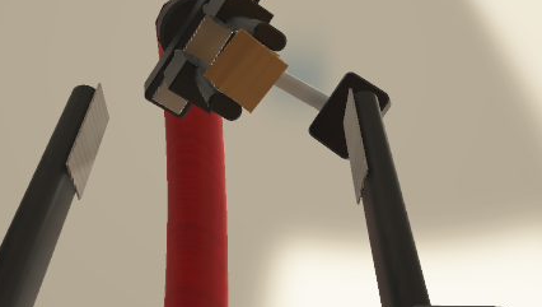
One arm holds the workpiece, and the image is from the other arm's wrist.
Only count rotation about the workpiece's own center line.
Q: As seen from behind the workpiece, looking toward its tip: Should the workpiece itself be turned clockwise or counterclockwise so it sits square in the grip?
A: clockwise
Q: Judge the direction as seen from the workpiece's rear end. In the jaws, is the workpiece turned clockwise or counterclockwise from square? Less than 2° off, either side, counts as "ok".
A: counterclockwise
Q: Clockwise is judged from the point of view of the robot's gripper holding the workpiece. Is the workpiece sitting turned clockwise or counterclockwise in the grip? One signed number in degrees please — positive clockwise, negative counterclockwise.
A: -6
